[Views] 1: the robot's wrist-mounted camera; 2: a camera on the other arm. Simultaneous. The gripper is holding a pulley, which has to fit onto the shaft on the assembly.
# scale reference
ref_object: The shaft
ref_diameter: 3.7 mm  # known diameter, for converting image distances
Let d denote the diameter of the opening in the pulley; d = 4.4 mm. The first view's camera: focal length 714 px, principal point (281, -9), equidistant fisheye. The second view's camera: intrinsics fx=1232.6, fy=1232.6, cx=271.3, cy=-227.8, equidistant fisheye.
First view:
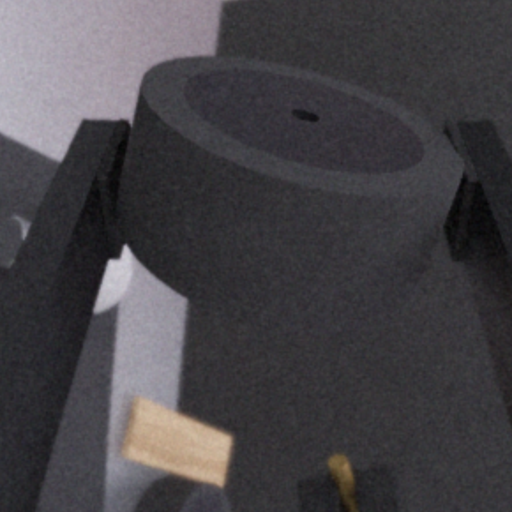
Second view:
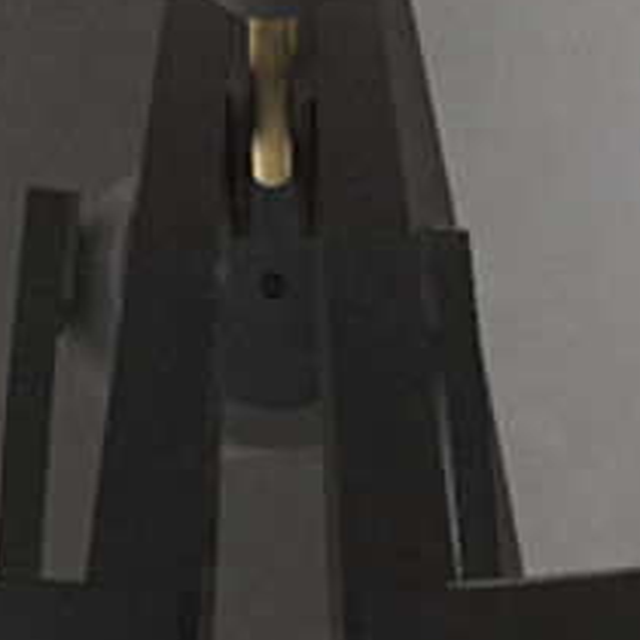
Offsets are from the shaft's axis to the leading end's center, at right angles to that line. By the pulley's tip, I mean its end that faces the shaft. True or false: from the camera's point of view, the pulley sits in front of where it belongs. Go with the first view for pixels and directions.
False

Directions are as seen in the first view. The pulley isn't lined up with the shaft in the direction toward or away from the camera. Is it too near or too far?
Too far

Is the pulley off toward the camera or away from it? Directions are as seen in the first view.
away

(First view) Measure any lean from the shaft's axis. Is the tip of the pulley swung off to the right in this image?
No.

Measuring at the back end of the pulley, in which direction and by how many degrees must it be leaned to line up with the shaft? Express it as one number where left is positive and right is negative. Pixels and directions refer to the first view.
+28.5°

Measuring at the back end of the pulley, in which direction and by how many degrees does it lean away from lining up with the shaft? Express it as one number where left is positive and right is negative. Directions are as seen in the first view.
-28.5°
